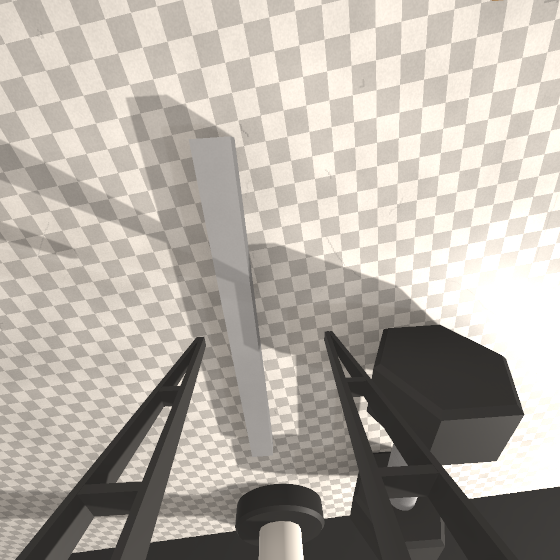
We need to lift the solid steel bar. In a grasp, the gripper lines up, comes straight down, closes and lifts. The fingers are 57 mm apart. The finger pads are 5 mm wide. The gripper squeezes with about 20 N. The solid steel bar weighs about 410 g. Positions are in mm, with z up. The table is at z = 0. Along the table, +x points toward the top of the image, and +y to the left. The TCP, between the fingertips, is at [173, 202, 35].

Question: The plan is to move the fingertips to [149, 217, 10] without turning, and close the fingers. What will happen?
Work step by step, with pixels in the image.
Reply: Open fingertips: [195, 344] and [289, 340]
Their height above the table: 10 mm
Way in: clear.
The fingers overlap it by 5 mm from their tips.
Width at the pads: 16 mm
Once gripped, the pads press on it head-on.
Weight: about 410 g
Center of mass: [245, 342], 2 mm horizontally from the middle of where it's gripped
The pads can hold that.
Answer: It's held firmly, and lifts cleanly.

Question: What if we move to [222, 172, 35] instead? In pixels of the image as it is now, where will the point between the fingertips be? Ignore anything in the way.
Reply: [338, 238]

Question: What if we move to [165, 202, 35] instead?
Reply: [265, 349]

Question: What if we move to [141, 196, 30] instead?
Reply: [277, 376]

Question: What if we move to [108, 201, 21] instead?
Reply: [269, 401]

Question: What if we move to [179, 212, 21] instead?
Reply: [245, 311]

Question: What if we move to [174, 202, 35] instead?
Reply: [265, 336]
